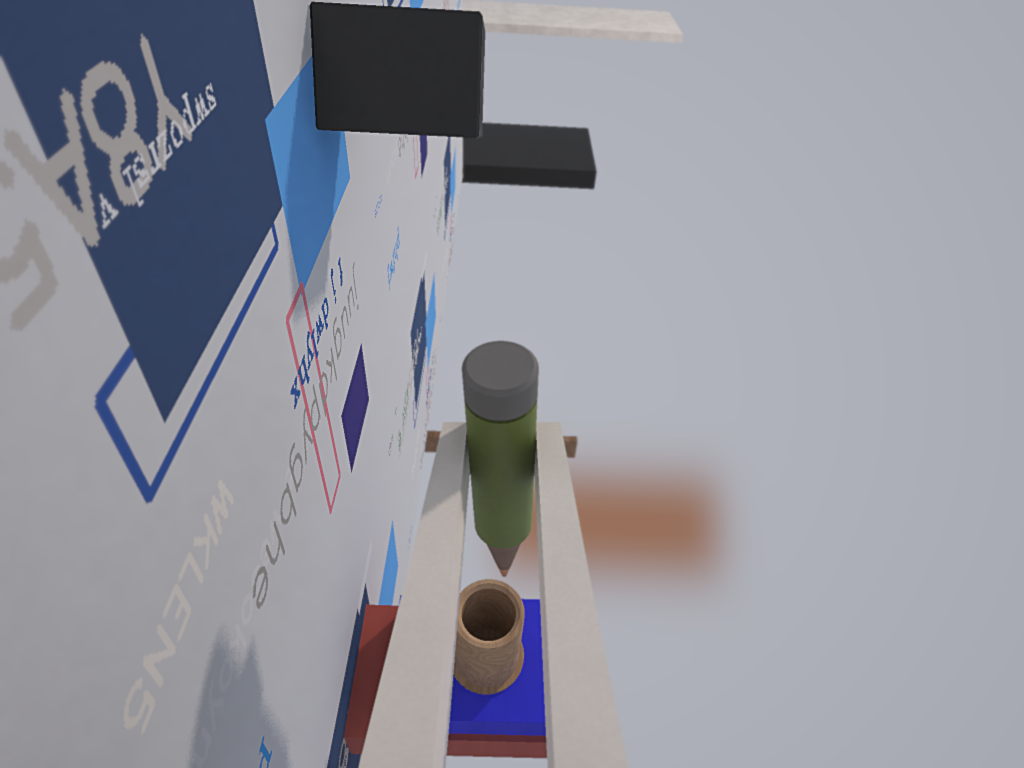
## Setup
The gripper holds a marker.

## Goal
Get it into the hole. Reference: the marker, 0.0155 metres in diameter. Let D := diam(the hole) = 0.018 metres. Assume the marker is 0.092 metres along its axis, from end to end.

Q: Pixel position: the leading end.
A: [504, 574]
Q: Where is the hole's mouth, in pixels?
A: [488, 612]
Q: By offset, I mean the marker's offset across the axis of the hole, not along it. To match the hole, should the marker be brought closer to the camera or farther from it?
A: Closer
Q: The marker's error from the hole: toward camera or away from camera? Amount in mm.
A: Away from camera, 1.2 mm.
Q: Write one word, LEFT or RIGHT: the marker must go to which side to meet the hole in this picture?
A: LEFT
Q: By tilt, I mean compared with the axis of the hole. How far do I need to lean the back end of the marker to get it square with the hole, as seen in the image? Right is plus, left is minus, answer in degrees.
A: 2.7°
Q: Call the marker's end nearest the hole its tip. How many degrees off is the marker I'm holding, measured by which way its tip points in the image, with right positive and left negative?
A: 2.7°
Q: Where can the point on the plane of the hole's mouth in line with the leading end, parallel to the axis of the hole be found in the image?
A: [501, 609]
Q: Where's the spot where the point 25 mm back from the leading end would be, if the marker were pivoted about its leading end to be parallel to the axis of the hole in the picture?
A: [507, 531]
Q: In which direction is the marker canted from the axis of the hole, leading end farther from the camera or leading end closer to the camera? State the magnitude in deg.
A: 1.5° farther
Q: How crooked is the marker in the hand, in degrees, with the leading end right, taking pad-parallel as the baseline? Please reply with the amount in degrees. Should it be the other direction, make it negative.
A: 0.0
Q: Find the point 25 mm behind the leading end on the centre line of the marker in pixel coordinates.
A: [503, 533]
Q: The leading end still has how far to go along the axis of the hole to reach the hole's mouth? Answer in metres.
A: 0.0245 m
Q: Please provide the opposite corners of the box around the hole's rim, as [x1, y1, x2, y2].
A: [461, 586, 515, 639]
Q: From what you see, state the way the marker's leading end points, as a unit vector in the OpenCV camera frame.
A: [0.00, 0.67, 0.74]
